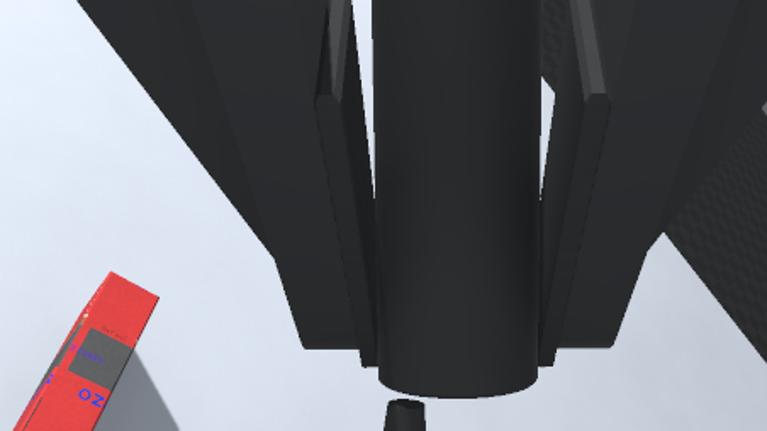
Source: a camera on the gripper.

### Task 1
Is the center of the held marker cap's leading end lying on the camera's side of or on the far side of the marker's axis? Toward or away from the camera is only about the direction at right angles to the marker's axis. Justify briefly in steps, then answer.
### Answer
Leading end at (457, 379), marker at (406, 403)
Gap along the axis ≈ 1.4 mm
Pushed straight on, it lands at (456, 395)
Its miss has a component of 11.4 px away from the camera
Scale that way ≈ 3.07 px/mm
Offset = 11.4 / 3.07 = 3.7 mm
Answer: Far side
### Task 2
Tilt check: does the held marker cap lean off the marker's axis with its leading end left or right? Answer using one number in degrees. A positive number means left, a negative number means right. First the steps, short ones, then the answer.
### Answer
Leading end at (457, 379)
30 mm back along its center line: (456, 13)
If it were straight, that would be at (484, 14)
The difference has a component of 27.5 px left
At about 12.52 px/mm, that's 27.5 / 12.52 = 2.2 mm
Its tail end leans asin(2.2 / 30) = 4° that way, so its leading end points right
Answer: -4
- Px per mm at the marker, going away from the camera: 3.3
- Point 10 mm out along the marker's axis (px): (414, 281)
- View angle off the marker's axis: 75 degrees
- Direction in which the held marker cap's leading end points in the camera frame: [0.00, 0.99, 0.15]
